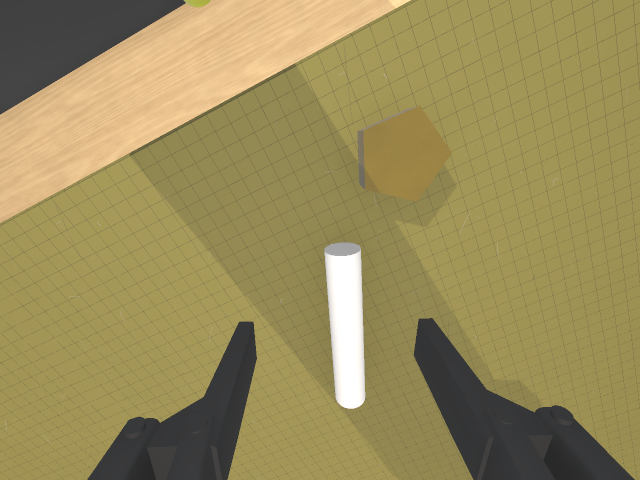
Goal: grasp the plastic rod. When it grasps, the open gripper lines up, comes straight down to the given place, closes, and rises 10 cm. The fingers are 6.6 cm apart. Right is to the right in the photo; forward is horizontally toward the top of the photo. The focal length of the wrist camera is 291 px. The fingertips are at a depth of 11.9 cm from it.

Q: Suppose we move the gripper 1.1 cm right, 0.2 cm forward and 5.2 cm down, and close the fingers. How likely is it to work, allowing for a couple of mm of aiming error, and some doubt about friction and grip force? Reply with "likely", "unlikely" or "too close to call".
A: unlikely

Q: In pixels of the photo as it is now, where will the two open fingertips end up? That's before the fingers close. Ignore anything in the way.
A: [290, 277] and [404, 276]

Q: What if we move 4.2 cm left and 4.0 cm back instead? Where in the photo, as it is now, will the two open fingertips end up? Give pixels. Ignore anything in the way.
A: [168, 415] and [315, 411]

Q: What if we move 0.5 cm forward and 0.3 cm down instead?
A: [255, 326] and [414, 323]
